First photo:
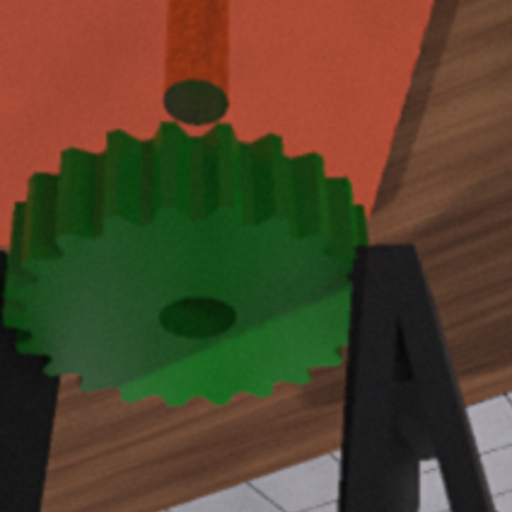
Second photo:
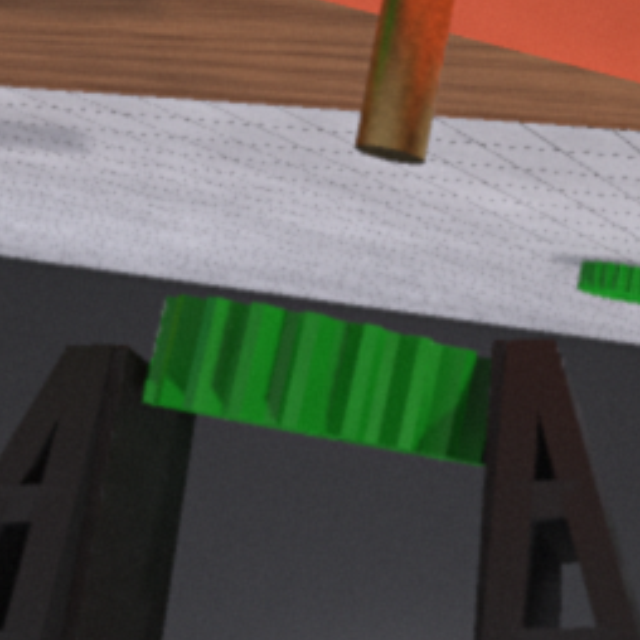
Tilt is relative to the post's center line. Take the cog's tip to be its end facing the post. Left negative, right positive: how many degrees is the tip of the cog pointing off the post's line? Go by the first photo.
-2°

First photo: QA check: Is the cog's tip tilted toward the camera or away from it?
The tip is tilted 3° toward the camera.

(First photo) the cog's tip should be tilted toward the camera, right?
no

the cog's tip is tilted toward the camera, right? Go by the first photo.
yes
